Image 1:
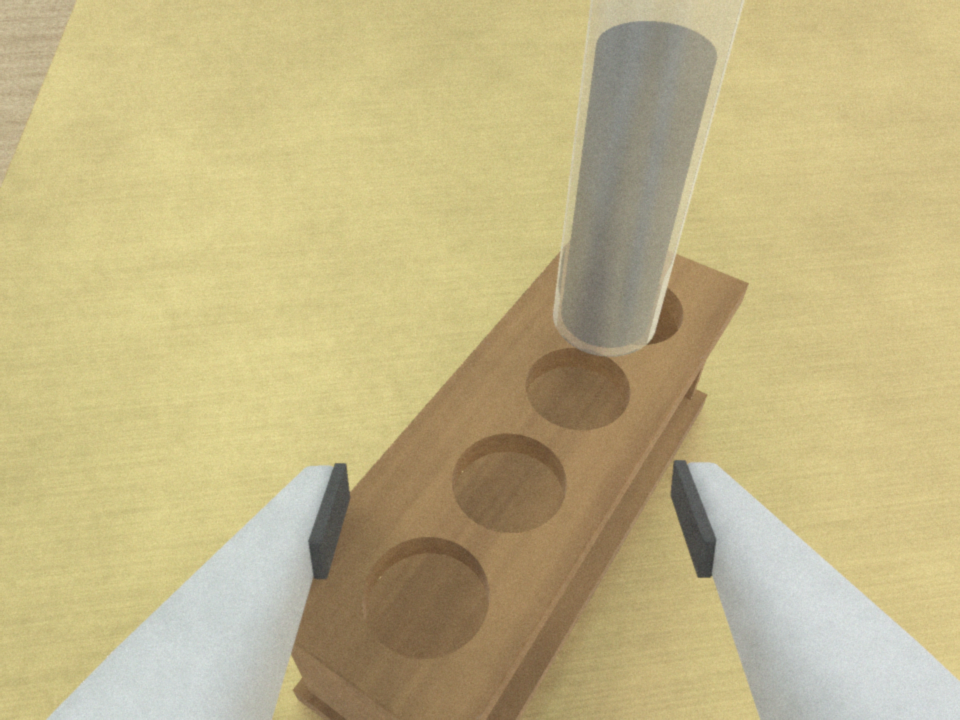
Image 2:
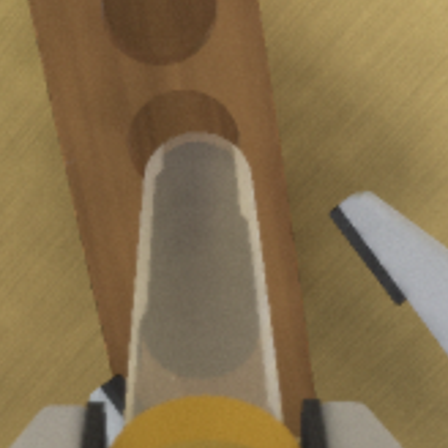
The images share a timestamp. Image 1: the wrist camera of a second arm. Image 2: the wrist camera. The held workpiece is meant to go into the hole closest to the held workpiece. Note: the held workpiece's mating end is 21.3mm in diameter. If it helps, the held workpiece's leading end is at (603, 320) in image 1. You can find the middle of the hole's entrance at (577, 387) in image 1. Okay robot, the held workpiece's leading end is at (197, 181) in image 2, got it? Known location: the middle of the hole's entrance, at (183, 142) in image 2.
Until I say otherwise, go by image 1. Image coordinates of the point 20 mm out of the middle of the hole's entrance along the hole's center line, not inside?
(587, 329)

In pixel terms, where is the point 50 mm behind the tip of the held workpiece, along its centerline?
(645, 107)

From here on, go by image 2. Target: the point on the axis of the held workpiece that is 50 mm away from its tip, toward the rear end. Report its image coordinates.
(200, 299)

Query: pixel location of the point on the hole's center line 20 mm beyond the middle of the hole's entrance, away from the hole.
(183, 178)

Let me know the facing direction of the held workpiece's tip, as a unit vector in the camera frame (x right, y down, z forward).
[0.02, -0.42, 0.91]

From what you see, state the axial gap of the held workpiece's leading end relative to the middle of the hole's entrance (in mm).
24.1 mm

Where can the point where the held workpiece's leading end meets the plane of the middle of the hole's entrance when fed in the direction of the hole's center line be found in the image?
(196, 138)

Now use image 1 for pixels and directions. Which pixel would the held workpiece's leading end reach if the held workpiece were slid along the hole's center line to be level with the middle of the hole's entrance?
(590, 391)

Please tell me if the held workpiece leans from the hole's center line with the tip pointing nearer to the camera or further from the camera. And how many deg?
0 degrees

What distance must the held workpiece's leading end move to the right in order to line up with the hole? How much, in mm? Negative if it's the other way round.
-3.1

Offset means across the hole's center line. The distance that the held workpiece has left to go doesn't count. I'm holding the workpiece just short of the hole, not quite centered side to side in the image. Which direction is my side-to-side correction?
Leftward.

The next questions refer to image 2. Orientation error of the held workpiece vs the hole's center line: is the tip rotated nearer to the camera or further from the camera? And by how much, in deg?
0 degrees
